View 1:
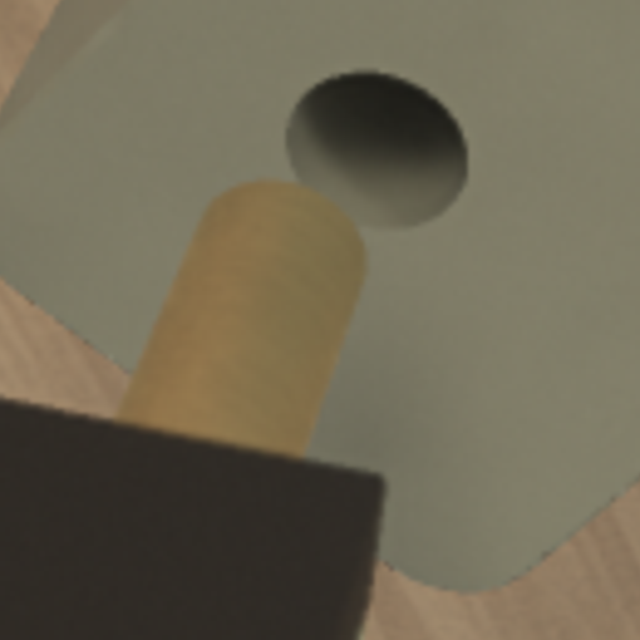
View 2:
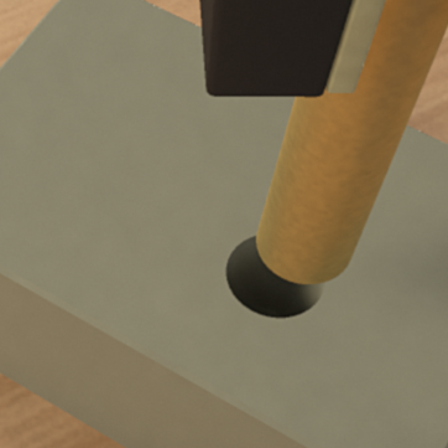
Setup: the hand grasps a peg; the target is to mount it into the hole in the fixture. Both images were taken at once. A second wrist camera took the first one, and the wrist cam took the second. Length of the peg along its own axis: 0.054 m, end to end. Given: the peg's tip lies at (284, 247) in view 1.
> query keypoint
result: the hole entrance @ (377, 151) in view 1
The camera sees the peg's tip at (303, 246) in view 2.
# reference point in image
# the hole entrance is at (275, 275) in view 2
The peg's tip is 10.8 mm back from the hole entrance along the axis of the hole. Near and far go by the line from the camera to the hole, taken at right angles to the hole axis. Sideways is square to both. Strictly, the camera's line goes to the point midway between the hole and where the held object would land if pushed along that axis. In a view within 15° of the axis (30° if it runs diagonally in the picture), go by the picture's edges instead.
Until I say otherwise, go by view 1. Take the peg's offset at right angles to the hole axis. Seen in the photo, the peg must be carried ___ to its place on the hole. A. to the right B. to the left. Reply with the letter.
A

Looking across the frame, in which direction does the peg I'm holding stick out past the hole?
To the left.

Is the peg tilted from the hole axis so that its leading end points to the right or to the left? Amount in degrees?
0°

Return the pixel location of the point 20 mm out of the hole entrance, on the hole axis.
(309, 340)

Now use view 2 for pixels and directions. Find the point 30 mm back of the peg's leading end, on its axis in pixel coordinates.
(375, 38)

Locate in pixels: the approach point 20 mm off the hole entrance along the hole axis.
(311, 164)

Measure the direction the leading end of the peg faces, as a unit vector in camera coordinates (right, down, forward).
[0.01, 0.49, 0.87]

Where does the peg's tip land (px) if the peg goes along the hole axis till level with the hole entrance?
(284, 300)

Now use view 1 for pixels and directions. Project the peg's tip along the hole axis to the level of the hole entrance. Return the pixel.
(321, 150)
